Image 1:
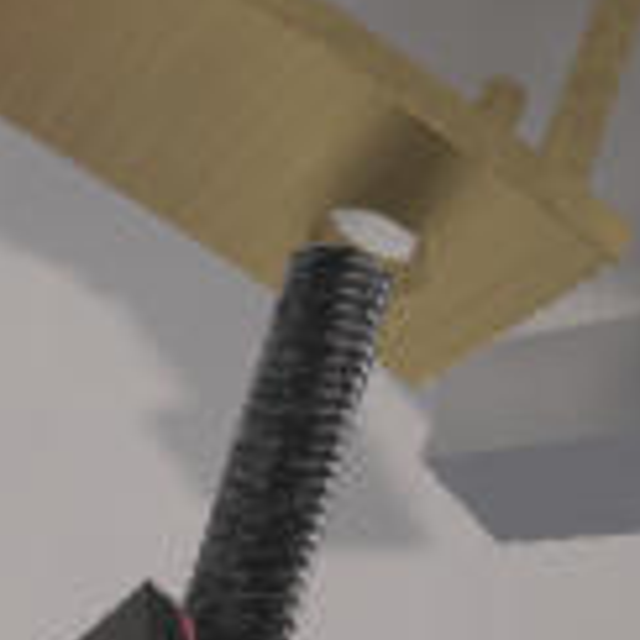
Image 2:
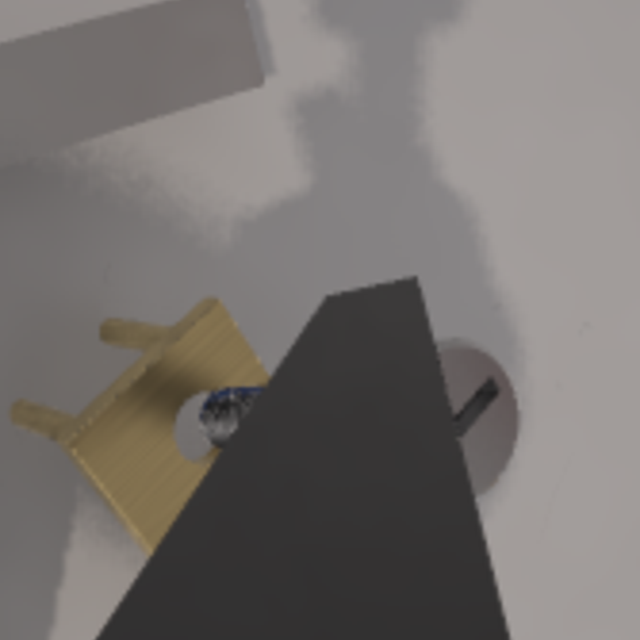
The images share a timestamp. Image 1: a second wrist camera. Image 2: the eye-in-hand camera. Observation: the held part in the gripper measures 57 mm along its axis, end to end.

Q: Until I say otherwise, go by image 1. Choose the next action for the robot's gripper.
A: Tilt the held part's rear end 7.5° left and 4.2° towards the camera, pivoting on its leading end. Move the held part 2 mm right and 3 mm towards the camera. Then guide it straight in.
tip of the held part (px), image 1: (341, 269)
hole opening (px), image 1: (369, 253)
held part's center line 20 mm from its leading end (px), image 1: (284, 463)
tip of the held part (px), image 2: (226, 418)
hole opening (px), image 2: (206, 428)
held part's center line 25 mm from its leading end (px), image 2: (313, 419)
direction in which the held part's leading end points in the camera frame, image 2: [-0.59, 0.03, 0.81]
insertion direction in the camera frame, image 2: [-0.64, -0.10, 0.76]
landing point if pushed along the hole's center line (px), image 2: (223, 418)
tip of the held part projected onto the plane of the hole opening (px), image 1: (344, 263)

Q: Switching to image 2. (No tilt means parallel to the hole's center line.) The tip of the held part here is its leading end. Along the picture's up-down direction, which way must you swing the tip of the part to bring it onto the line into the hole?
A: Upward

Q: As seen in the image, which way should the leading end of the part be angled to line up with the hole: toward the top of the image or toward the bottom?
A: top
